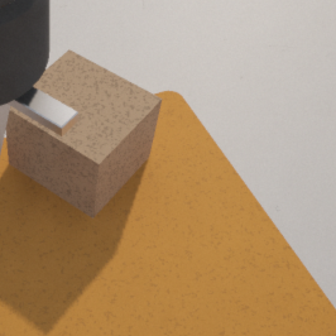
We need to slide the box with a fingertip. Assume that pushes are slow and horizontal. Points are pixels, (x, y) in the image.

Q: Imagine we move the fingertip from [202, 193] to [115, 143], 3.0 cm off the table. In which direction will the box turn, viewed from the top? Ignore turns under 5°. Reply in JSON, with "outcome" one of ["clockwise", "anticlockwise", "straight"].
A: {"outcome": "straight"}
